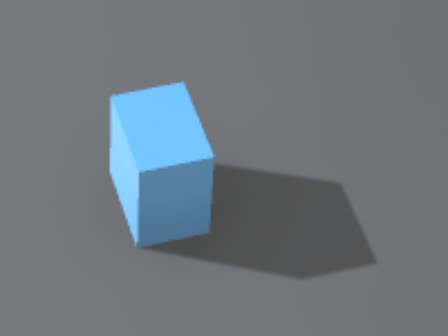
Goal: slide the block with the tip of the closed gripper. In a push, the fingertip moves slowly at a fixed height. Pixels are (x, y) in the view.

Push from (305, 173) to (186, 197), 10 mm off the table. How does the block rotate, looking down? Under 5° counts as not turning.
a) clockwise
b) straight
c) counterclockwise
a
